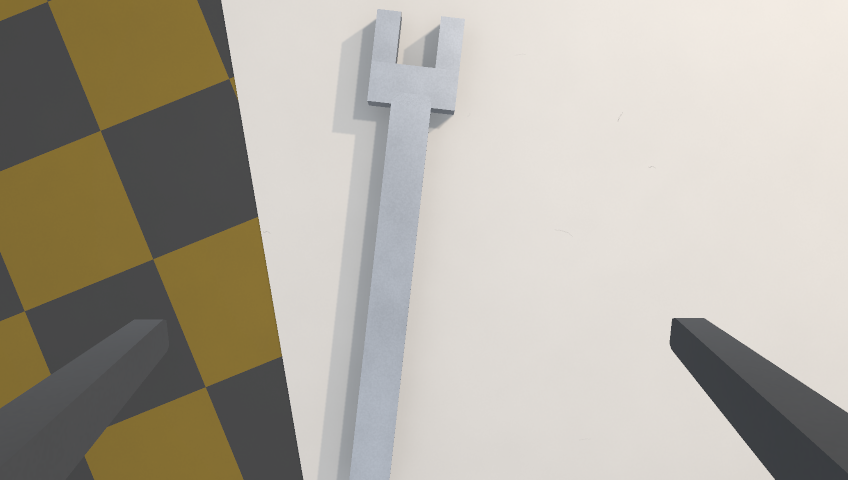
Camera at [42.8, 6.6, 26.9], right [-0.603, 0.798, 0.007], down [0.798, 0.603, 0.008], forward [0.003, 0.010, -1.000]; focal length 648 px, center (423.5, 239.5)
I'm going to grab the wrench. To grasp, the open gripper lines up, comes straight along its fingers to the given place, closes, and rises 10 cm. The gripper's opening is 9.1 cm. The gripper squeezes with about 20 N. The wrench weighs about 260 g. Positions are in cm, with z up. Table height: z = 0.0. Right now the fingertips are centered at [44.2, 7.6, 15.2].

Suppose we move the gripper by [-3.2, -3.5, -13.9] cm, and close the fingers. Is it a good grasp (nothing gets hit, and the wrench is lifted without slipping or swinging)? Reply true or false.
false
